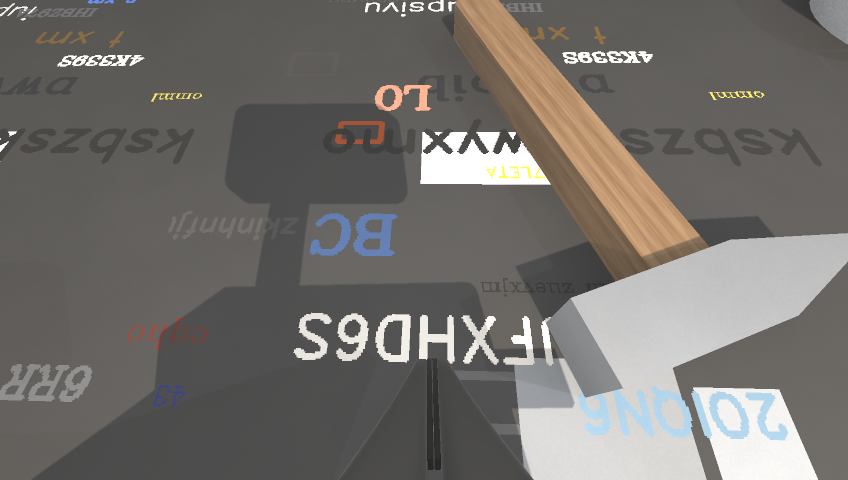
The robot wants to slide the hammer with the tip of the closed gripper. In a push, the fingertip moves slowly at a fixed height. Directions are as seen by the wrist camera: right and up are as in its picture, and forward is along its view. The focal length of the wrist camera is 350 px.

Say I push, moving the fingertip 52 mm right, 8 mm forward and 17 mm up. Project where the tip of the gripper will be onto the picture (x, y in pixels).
[597, 301]

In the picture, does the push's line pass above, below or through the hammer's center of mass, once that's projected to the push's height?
Through it

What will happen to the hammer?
It slides along with almost no turn.
